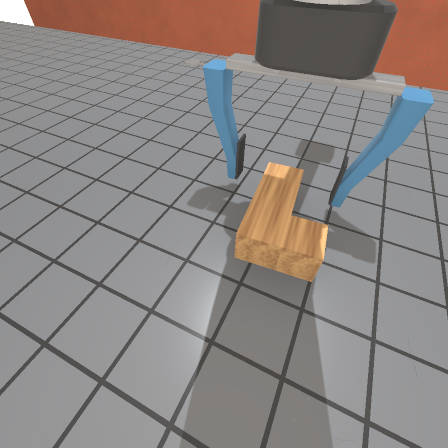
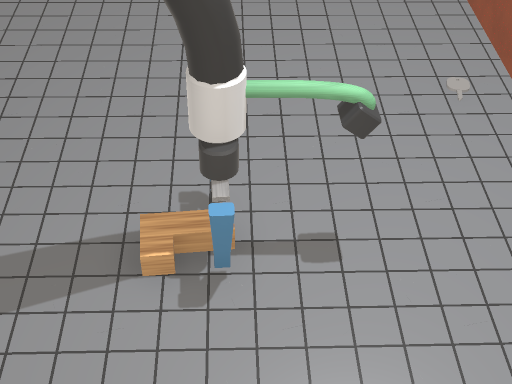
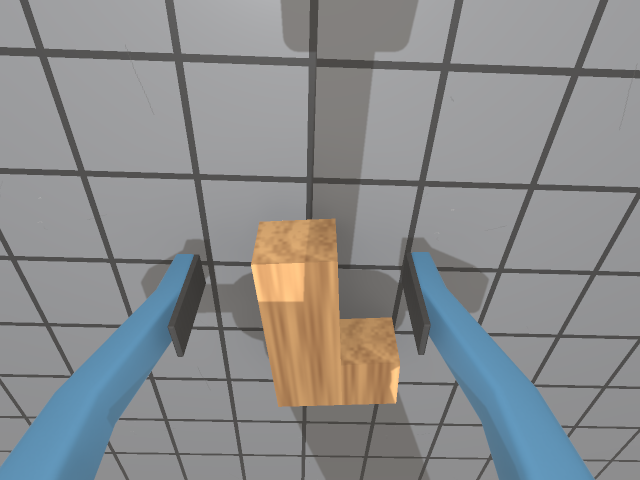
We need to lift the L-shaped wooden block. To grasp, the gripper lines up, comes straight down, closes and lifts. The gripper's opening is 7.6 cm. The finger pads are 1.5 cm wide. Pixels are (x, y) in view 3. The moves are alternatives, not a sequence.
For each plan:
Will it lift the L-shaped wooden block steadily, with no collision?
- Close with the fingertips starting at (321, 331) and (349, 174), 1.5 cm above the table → No.
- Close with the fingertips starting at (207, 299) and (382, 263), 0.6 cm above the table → Yes.
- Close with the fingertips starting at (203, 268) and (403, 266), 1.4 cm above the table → Yes.
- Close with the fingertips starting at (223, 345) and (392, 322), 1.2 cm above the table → Yes.
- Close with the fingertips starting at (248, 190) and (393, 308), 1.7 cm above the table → No.
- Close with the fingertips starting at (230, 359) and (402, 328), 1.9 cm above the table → Yes.
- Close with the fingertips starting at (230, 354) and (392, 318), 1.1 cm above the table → Yes.
